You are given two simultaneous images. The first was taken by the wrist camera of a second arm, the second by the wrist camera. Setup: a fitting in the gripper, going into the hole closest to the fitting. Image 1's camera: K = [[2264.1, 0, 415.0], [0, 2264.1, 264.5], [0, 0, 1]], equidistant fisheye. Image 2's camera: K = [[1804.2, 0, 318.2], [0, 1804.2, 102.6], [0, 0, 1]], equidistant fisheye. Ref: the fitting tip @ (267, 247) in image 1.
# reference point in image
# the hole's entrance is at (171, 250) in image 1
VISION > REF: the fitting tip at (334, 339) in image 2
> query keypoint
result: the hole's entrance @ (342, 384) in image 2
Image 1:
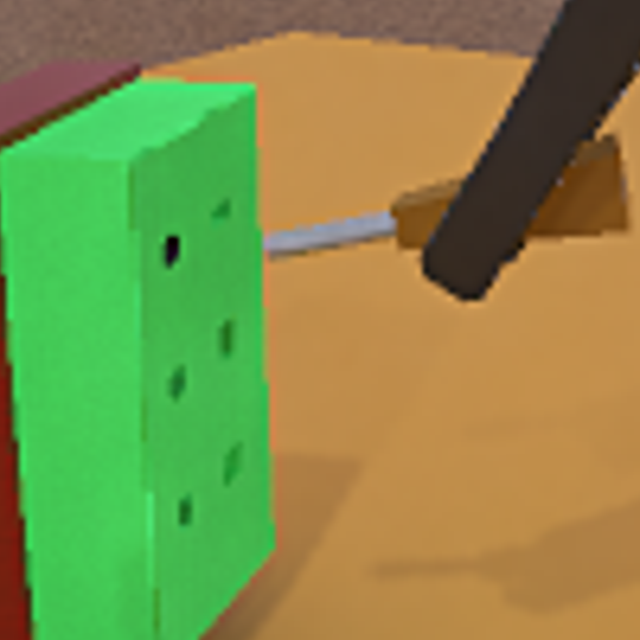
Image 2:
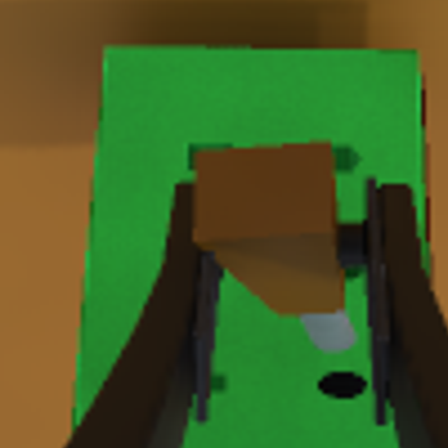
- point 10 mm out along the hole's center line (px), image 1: (263, 256)
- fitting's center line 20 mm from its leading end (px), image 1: (461, 211)
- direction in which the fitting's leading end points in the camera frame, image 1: [-0.97, 0.18, 0.14]
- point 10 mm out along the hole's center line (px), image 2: (345, 335)
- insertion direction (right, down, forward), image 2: [-0.02, 0.61, 0.79]
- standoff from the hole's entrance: 0.0102 m
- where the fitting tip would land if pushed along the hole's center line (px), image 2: (332, 389)
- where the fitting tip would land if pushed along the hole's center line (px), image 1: (174, 242)
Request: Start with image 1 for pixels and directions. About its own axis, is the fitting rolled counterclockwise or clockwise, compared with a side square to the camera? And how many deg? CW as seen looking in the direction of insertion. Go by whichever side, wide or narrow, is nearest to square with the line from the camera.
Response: Can't tell exactly from this view: probably between 20° clockwise and 48° counterclockwise. A closer look or another angle would help.
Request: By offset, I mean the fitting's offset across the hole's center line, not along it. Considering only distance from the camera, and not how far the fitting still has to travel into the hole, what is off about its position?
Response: It is too far from the camera
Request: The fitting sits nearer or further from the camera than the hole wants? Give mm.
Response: Further, 0.8 mm.
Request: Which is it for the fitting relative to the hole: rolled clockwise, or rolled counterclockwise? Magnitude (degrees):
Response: Unclear from this view: probably between 19° clockwise and 9° counterclockwise. A closer look or another angle would help.
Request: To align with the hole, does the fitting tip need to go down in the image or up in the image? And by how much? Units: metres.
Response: 0.0009 m down
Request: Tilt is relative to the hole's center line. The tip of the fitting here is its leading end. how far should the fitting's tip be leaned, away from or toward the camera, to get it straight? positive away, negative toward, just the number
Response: +7°
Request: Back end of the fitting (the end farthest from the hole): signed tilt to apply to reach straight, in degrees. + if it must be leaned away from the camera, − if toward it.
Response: -7°
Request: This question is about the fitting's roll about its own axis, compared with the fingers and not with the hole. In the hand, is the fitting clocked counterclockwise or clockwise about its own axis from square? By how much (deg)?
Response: Unclear from this view: somewhere between 10° clockwise and 19° counterclockwise. I'd look again from closer, or from another side.
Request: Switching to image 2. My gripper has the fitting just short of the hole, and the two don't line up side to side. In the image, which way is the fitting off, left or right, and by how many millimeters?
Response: Left, 1.0 mm
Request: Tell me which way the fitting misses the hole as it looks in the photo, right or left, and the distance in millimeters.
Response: Left, 1.0 millimeters
